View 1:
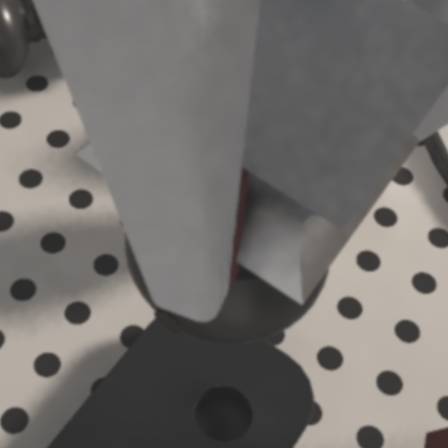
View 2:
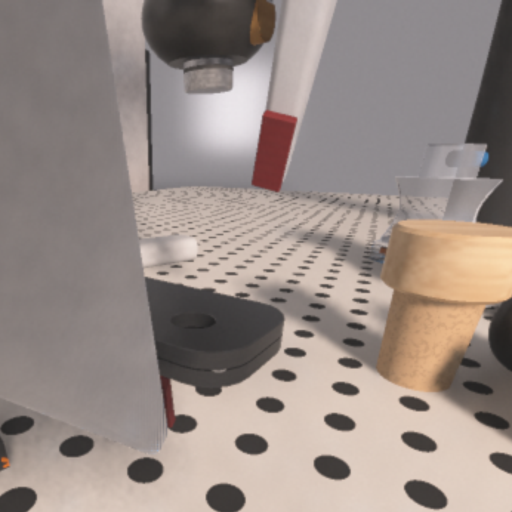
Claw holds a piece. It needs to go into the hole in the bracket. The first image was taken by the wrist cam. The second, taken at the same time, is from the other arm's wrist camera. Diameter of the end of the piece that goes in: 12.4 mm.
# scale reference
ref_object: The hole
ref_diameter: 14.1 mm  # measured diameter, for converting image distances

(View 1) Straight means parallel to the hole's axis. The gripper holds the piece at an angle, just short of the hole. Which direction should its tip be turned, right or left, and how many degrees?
Right, 2 degrees

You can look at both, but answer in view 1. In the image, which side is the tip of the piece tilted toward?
Left

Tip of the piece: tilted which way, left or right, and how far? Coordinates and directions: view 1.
2° to the left

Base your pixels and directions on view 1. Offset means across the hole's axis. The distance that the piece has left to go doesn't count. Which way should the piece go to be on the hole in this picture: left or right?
right

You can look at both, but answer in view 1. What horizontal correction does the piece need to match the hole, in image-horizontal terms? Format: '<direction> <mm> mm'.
right 6.1 mm

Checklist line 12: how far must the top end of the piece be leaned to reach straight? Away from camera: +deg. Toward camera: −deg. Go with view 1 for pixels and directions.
3°

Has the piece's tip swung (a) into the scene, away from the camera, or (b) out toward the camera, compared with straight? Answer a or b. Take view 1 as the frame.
a

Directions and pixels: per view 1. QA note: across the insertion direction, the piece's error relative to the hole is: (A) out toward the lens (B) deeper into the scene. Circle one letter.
B
